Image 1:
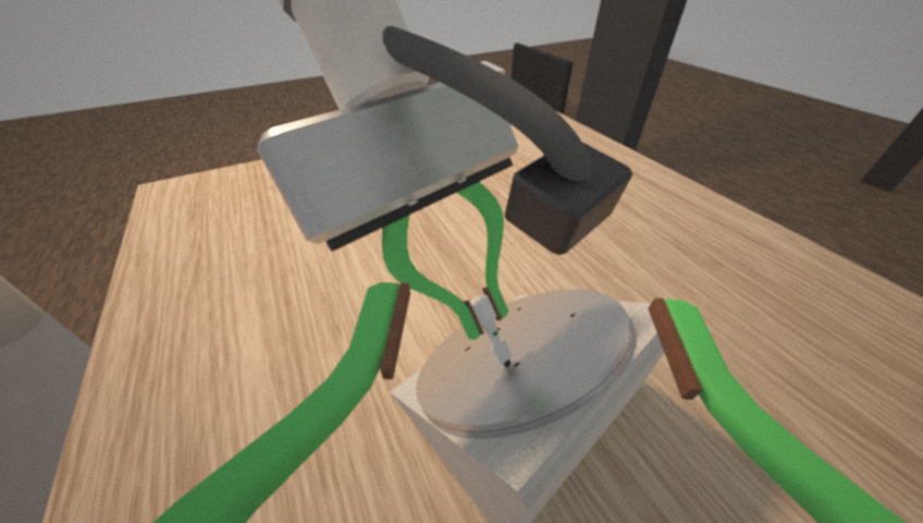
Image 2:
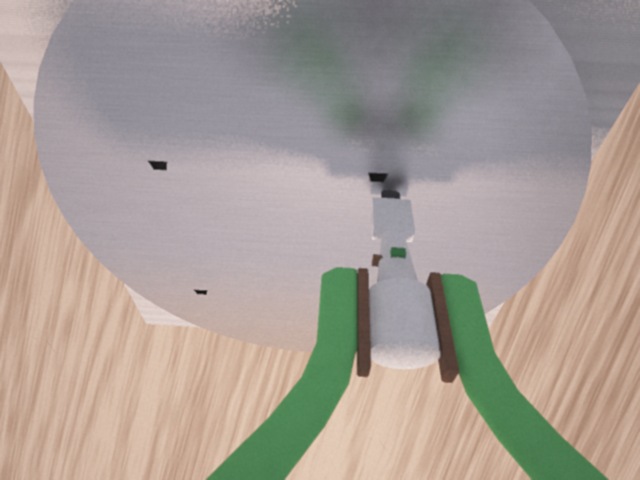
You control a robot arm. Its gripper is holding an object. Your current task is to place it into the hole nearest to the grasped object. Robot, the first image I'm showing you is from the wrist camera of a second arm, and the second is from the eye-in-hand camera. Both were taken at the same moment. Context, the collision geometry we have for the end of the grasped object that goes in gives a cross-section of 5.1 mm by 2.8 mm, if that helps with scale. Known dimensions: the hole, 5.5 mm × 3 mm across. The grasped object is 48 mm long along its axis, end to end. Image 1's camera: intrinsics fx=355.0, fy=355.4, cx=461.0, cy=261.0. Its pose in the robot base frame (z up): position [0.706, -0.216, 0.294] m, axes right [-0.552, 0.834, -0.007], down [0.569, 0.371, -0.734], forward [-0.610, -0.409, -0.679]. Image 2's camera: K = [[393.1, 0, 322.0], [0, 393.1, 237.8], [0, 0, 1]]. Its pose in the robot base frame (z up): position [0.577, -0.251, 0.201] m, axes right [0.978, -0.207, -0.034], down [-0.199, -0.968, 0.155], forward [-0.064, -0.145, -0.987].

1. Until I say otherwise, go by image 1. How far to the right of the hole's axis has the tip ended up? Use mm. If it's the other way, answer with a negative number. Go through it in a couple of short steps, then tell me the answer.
Tip at x=507, y=366, hole at x=516, y=364
Gap along the axis ≈ 0.2 mm
Pushed straight in, it lands at x=507, y=366
Its miss has a component of 9.0 px to the left
Scale that way ≈ 1.58 px/mm
Offset = 9.0 / 1.58 = 5.7 mm
=> -5.7
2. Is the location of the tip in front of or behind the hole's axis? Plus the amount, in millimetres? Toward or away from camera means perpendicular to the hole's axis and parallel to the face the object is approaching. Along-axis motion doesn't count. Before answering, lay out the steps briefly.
Image 1: tip at x=507, y=366, hole at x=516, y=364
Image 2: tip at x=389, y=192, hole at x=377, y=177
Let g be the gap along the axis, d the offset away from image 1's camera, and s the offset to the right in image 1
s ≈ -5.7 mm
In image 1 it looks 1.2 mm out along the axis: 0.86 g + 0.5 d + 0.01 s = 1.2
In image 2 it looks 2.9 mm across the axis (right is positive): -0.64 d - 0.77 s = 2.9
Solving: g = 0.1 mm, d = 2.3 mm
=> behind, 2.3 mm
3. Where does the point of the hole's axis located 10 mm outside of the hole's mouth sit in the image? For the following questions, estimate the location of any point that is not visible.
x=510, y=351
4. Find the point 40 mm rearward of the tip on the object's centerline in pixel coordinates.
x=483, y=311
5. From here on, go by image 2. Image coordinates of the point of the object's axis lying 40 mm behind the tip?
x=400, y=318
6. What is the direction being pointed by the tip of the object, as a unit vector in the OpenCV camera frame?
[0.06, -0.72, 0.69]
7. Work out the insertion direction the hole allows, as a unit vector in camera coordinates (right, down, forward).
[0.06, -0.72, 0.69]
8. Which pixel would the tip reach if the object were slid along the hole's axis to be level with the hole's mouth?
x=389, y=192
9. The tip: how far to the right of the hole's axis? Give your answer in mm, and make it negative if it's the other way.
2.8
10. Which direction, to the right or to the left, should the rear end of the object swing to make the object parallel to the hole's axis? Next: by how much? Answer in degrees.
0°
